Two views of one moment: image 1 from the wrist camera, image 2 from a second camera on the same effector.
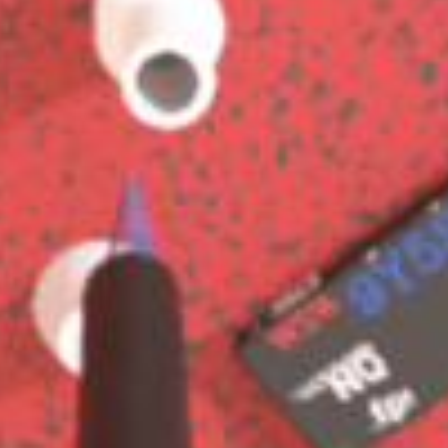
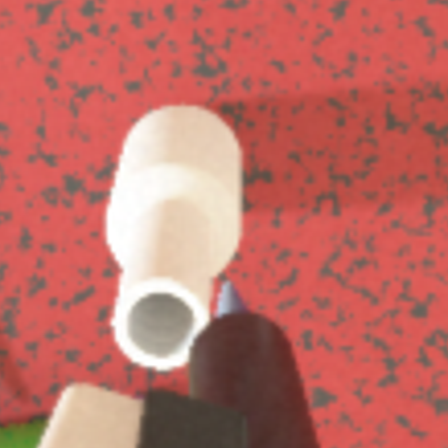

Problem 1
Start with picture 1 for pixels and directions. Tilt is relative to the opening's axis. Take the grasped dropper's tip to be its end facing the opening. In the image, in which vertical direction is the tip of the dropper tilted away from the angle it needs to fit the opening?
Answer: Up
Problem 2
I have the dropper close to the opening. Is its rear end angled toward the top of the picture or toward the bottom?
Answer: Bottom
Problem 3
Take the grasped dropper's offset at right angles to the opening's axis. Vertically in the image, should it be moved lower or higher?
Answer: Higher
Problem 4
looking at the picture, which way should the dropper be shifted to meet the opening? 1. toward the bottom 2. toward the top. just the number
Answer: 2
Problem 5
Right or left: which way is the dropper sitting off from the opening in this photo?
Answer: left
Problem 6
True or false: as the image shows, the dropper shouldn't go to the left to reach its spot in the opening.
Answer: True
